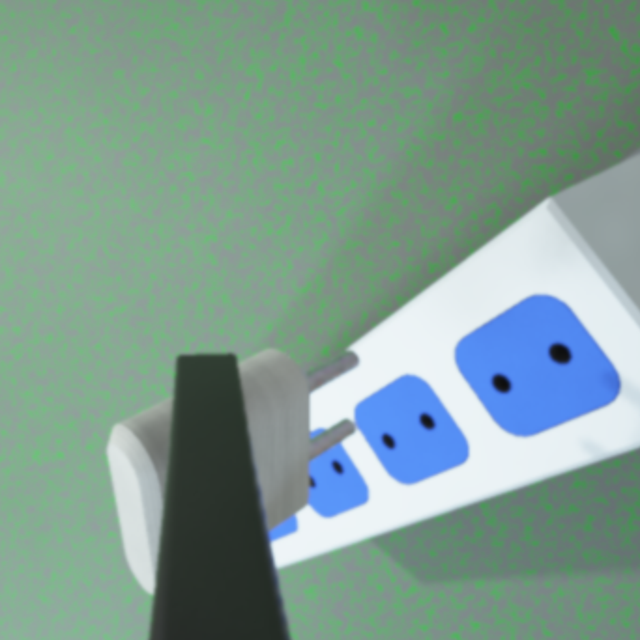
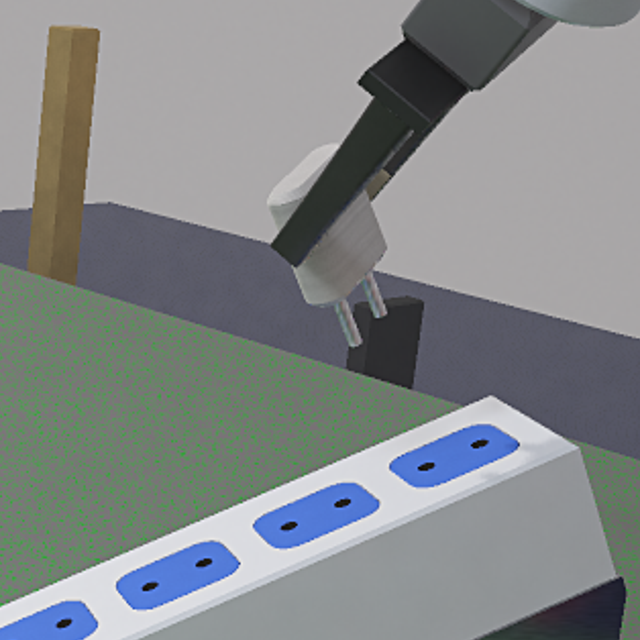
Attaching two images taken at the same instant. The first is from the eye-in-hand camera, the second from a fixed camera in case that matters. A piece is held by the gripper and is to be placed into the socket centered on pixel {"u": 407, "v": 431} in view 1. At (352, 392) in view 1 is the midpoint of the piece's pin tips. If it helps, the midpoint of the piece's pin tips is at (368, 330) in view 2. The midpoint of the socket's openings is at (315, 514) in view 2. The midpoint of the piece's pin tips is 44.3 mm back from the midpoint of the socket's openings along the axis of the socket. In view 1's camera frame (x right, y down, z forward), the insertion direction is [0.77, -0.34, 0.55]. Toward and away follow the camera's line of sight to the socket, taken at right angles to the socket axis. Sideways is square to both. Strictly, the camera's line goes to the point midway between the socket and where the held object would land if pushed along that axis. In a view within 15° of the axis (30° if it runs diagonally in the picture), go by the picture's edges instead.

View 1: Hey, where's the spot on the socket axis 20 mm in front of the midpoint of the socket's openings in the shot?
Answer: (364, 461)
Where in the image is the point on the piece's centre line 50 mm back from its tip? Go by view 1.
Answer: (171, 499)
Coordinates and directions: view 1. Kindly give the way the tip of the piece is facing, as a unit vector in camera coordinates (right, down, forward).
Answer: [0.79, -0.36, 0.50]
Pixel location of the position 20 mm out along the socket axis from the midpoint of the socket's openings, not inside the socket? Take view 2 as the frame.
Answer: (297, 460)
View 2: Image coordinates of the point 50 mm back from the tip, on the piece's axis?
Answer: (315, 193)
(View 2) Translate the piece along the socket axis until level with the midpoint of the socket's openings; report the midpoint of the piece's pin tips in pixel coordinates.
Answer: (406, 449)
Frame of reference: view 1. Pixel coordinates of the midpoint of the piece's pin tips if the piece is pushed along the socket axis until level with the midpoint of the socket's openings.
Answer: (463, 325)
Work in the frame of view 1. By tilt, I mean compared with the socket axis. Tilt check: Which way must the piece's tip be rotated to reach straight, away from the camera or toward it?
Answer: The tip must be rotated 3° away from the camera.
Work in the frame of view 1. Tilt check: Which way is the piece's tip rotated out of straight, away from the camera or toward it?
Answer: The tip is rotated 3° toward the camera.
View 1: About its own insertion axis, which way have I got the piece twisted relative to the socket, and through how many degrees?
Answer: Counterclockwise, through 39 degrees.
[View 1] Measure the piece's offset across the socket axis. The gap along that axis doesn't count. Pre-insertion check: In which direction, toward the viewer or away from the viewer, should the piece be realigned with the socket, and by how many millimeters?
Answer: Away from the viewer, 41 mm
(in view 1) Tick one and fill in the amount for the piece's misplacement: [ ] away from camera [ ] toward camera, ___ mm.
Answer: Toward camera, 41 mm
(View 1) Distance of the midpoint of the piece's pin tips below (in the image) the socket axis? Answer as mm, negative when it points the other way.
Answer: -16
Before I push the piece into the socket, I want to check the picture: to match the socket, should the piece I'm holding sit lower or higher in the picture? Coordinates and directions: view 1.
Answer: lower
